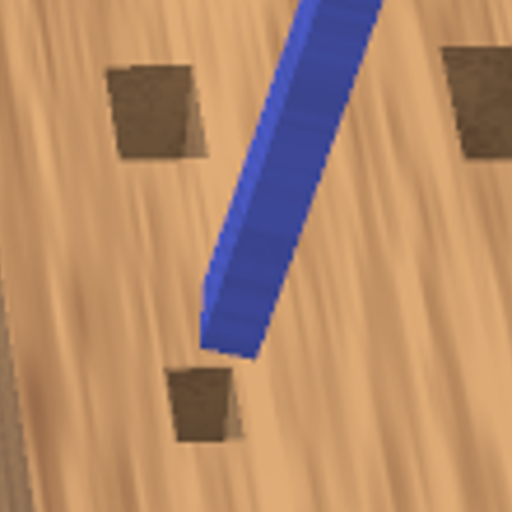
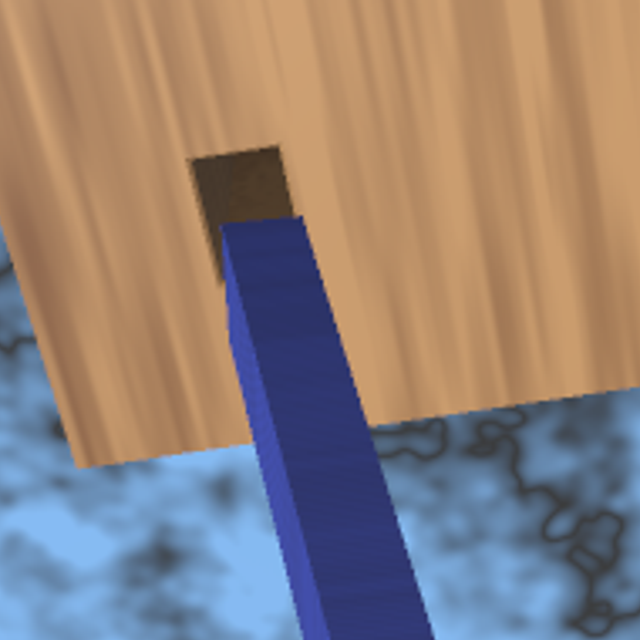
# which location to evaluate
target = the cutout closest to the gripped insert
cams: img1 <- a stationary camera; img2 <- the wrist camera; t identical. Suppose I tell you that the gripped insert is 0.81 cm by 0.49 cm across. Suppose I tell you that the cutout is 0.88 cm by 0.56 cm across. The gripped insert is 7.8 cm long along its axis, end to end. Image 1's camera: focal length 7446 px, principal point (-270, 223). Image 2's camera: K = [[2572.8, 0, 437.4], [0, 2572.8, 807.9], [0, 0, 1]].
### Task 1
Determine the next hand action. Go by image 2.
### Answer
Tilt the gripped insert's tail end 10° left and 2° away from the camera, pivoting on its tip. Twist it 9° counterclockwise, as seen from its tail end. Shift the gripped insert 1 mm left and 1 mm away from the camera. Then slide it straight in.
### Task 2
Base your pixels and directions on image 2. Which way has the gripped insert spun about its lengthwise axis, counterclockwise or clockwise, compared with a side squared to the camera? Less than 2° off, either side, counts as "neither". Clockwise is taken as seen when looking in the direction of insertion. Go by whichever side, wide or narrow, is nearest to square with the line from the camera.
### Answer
Clockwise
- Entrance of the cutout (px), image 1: (205, 402)
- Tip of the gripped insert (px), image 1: (228, 326)
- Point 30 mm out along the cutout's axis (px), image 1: (231, 139)
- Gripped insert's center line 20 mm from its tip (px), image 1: (288, 152)
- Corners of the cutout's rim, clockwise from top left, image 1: (166, 367), (232, 365), (244, 437), (178, 440)
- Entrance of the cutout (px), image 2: (249, 217)
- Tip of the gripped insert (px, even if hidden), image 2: (263, 275)
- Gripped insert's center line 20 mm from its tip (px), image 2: (313, 451)
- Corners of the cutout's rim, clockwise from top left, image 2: (190, 161), (278, 147), (306, 271), (221, 284)
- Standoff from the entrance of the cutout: 8 mm
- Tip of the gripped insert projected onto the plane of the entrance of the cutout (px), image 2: (269, 207)
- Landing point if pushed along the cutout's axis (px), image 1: (220, 398)
